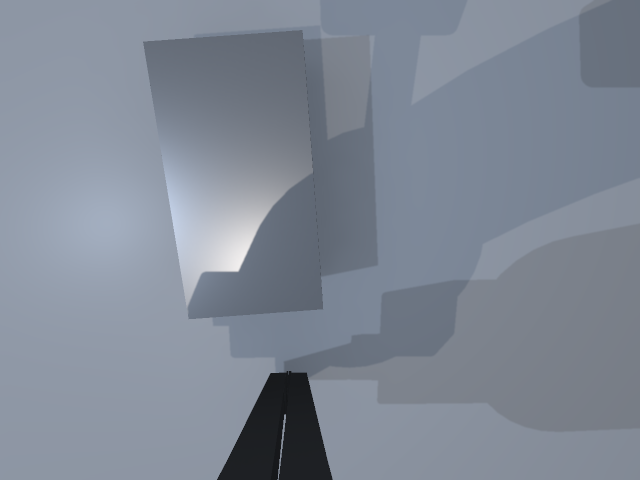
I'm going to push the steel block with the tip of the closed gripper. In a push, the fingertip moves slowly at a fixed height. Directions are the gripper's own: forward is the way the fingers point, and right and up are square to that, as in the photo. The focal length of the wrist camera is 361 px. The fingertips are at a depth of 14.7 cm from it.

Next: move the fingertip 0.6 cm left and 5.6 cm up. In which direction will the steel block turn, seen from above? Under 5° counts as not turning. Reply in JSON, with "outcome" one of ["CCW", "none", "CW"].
{"outcome": "none"}
